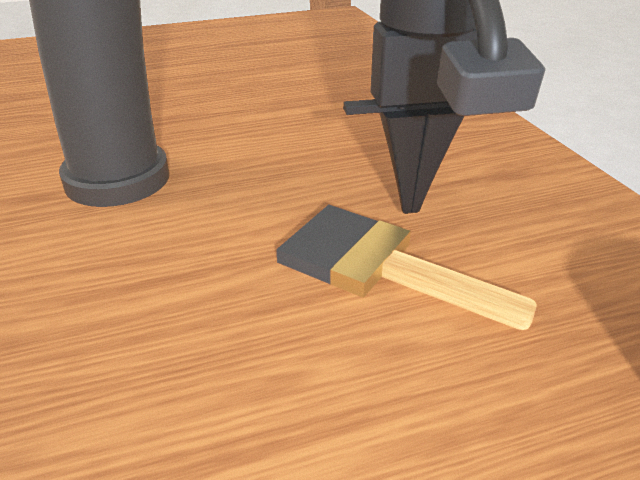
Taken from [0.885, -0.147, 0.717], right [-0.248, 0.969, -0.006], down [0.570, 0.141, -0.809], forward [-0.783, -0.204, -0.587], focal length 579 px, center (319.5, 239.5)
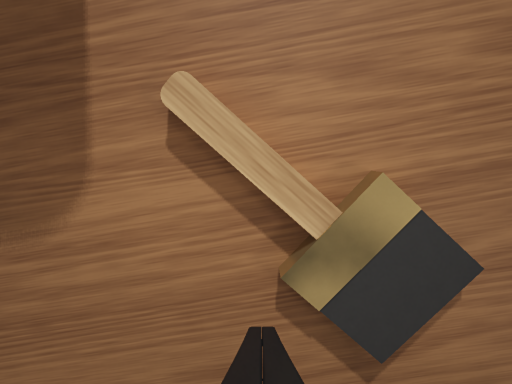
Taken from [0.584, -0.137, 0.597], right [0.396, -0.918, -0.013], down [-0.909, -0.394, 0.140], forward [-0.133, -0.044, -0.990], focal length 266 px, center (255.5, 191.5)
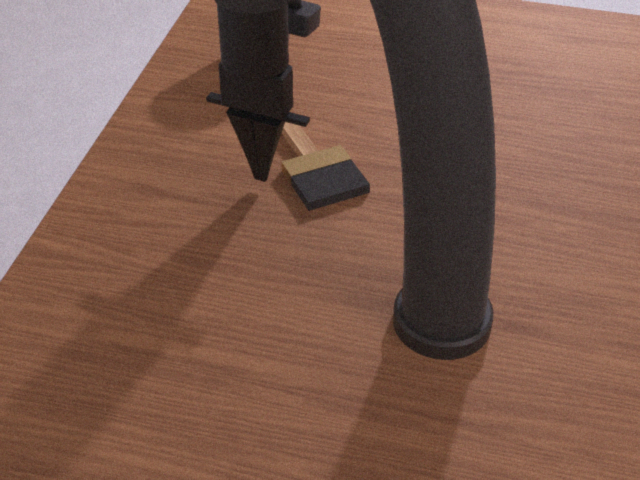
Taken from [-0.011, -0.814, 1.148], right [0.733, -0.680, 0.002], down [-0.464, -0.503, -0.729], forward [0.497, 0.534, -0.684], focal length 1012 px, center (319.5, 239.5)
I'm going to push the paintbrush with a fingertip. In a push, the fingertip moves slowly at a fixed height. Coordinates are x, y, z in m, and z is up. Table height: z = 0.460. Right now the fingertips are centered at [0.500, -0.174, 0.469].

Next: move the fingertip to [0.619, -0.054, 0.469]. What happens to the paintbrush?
It slides along with almost no turn.

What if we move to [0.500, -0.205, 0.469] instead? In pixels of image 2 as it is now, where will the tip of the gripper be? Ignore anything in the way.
[314, 351]

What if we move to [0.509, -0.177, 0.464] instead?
[272, 313]
